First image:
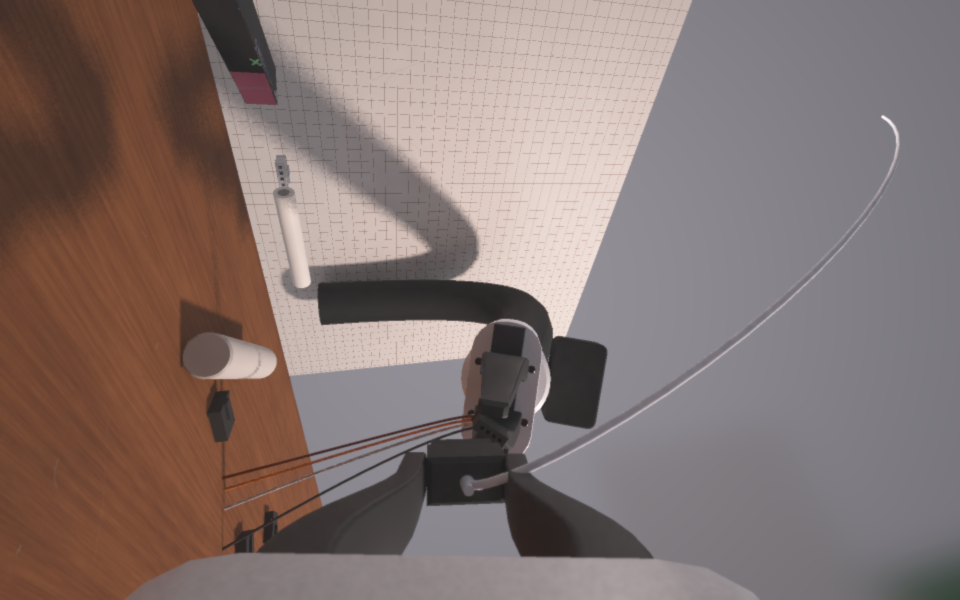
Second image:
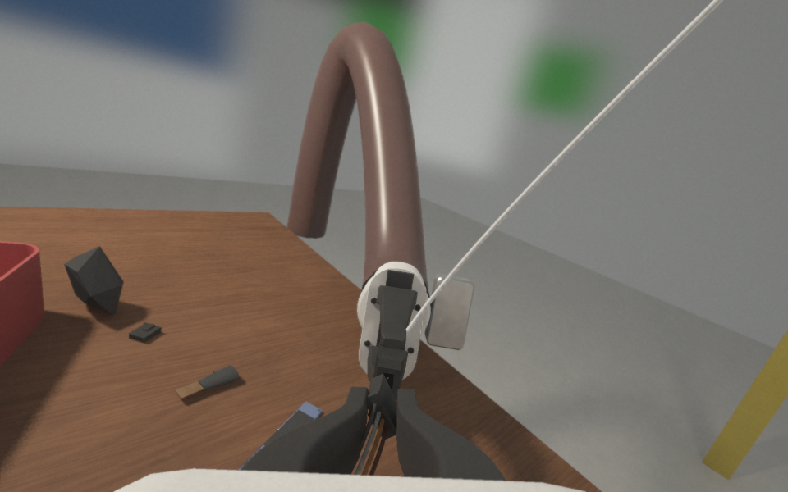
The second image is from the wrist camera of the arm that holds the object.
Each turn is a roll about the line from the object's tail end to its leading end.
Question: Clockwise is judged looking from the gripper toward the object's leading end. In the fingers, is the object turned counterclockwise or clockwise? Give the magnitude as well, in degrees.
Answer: 27 degrees counterclockwise
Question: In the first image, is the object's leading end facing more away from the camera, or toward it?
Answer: Toward
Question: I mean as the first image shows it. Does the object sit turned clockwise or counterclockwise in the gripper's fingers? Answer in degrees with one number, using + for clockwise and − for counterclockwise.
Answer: 27
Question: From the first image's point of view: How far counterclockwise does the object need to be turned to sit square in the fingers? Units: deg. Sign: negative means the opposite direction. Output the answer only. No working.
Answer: 27
